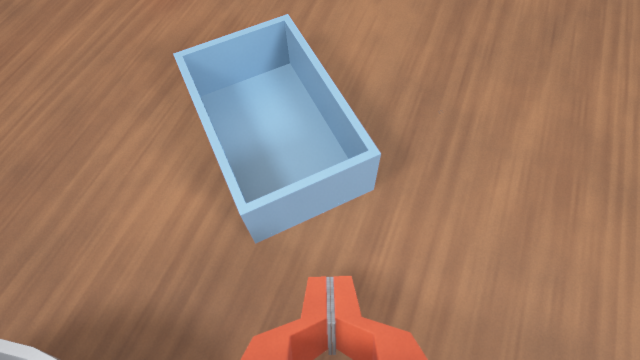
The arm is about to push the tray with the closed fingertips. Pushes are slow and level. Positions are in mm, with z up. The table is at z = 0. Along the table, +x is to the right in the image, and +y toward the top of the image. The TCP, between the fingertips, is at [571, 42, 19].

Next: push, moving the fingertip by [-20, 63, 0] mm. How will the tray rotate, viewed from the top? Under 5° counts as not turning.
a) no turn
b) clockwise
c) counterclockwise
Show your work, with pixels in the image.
The push goes from [330, 291] to [287, 161].
In the image, it goes mostly up.
The center of mass is at [273, 126]. Projected to the push's height, it's at [272, 119].
The push's line passes through the center of mass.
Pushing up, through the center of mass, slides it with almost no turn.
Answer: a
